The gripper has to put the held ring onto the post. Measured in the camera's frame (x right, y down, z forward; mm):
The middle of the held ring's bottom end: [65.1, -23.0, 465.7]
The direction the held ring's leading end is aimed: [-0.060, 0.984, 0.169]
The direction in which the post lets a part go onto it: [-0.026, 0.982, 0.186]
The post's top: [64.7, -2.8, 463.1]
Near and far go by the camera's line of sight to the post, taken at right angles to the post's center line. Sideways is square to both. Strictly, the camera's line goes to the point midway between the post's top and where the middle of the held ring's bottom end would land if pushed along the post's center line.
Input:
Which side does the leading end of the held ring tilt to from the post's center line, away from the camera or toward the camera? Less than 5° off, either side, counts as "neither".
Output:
neither
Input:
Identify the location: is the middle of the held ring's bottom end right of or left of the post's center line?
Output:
Left
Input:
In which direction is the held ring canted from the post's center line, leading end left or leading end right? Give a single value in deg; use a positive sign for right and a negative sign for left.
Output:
-2
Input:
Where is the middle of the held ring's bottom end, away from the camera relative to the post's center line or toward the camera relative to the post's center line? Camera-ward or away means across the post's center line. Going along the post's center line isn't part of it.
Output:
Away
